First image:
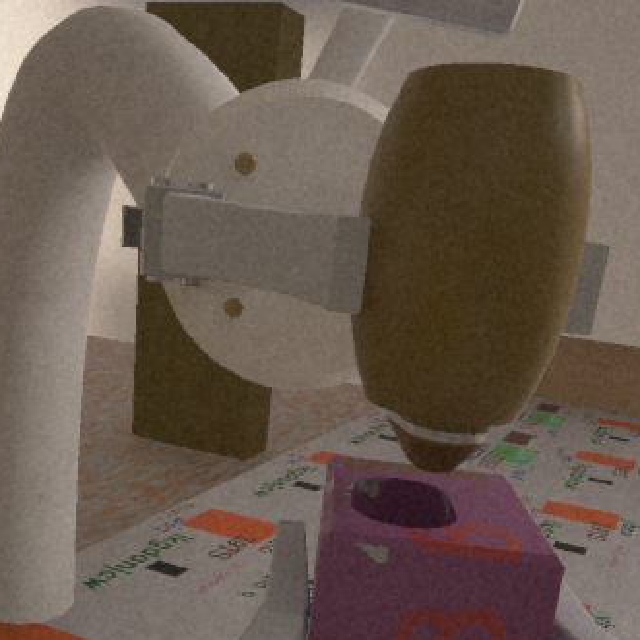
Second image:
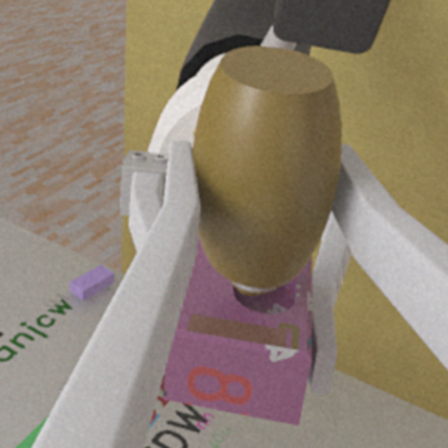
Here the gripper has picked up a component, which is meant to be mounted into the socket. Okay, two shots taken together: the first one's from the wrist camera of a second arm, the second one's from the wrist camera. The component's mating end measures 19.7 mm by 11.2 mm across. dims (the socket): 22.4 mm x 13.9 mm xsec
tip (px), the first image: [428, 463]
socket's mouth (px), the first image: [402, 500]
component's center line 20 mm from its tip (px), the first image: [452, 321]
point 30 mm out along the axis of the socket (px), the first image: [437, 272]
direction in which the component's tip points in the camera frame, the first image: [-0.10, 0.93, 0.34]
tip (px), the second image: [248, 282]
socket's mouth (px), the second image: [265, 280]
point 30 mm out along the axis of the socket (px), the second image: [282, 163]
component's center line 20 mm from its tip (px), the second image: [258, 203]
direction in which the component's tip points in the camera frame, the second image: [-0.04, 0.89, 0.46]
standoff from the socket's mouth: 4 mm
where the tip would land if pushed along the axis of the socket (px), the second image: [246, 296]
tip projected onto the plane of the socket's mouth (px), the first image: [424, 489]

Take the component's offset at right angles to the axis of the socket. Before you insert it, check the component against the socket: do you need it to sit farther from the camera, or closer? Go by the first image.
Closer

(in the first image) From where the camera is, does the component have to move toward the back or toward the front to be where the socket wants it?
front

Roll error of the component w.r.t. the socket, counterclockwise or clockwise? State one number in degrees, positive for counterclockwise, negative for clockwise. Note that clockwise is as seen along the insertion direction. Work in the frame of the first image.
13.6

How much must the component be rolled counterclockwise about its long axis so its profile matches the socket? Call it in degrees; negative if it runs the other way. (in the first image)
-13.6

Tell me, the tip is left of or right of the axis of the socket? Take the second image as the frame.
left

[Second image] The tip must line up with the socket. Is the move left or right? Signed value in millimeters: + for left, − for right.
-4

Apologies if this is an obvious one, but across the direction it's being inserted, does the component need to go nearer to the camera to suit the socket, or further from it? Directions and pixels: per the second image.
further

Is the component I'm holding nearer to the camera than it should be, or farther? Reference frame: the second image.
It's nearer than it should be.
